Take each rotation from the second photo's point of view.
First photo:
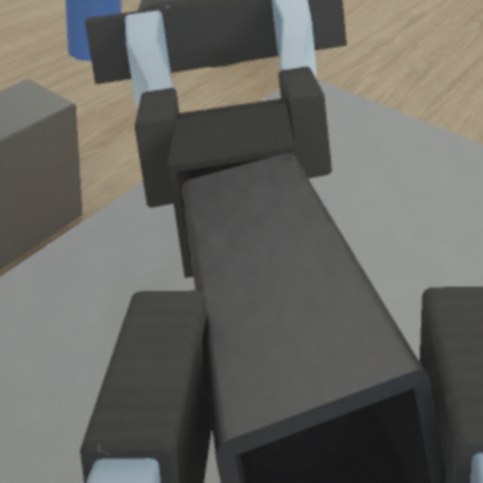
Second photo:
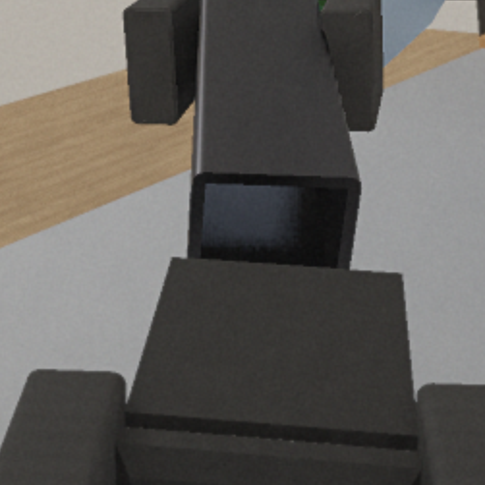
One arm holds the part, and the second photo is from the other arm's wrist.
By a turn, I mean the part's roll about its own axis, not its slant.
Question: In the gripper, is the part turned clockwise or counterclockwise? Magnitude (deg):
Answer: 10 degrees clockwise
